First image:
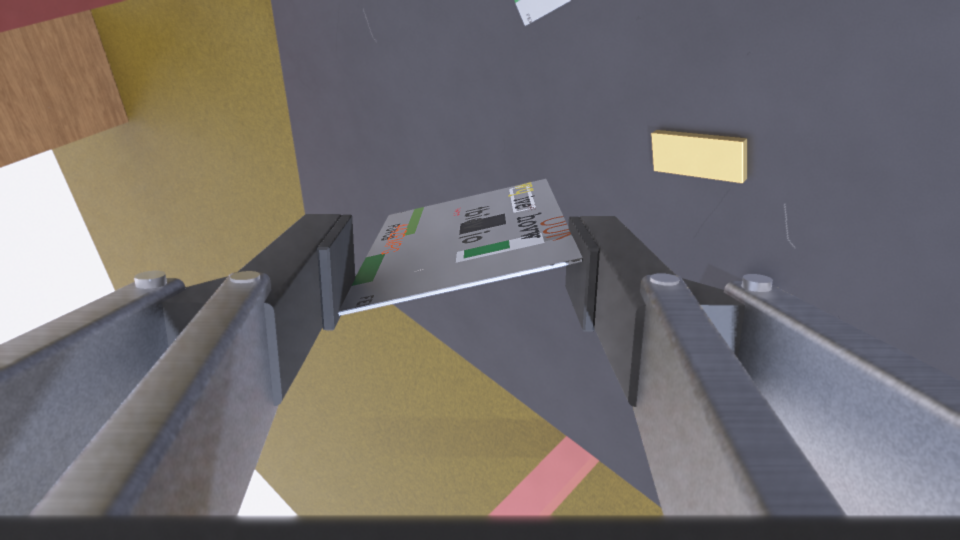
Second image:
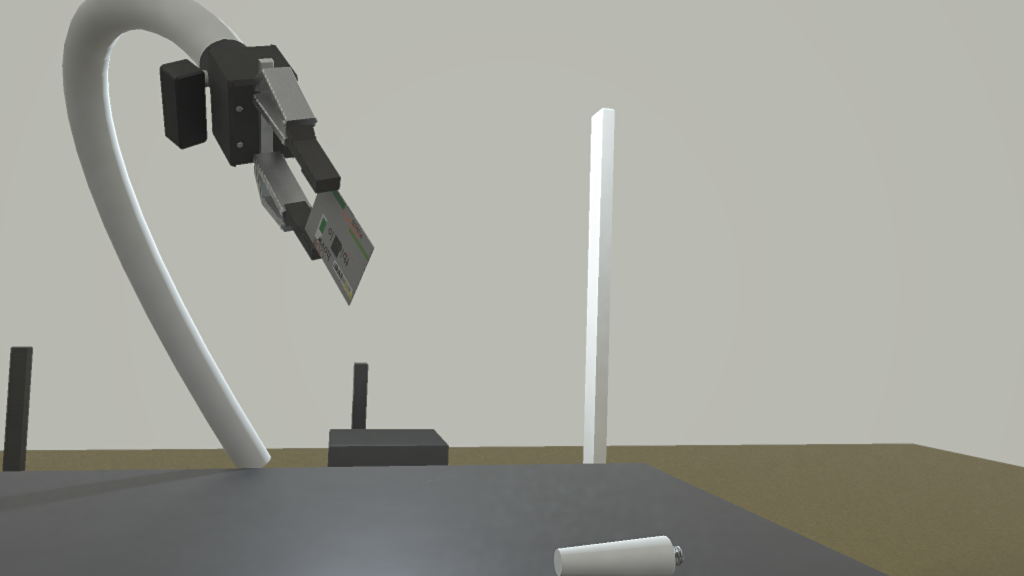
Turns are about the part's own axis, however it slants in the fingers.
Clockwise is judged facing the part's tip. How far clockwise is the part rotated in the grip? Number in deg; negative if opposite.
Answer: 14
